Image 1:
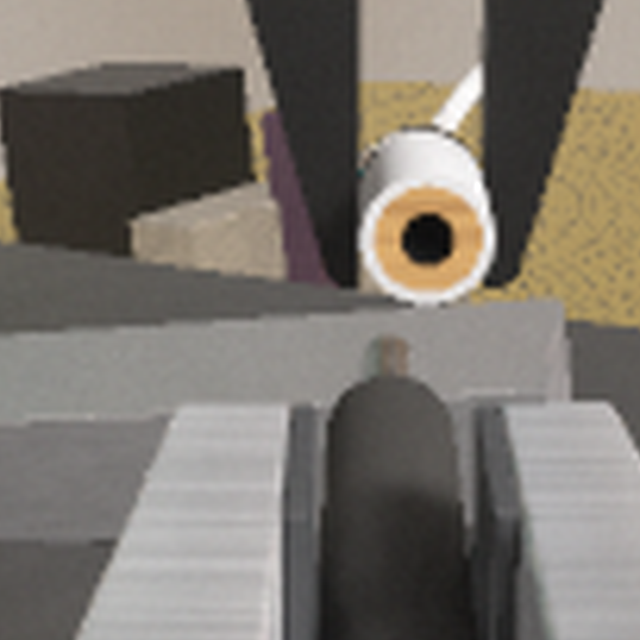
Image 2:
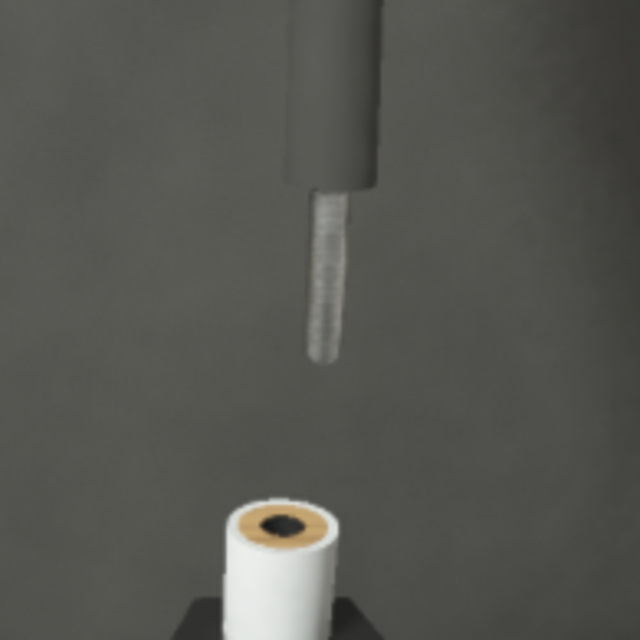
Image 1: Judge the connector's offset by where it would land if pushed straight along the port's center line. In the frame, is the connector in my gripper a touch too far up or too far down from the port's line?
down
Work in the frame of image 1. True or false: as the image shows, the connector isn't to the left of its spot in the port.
False
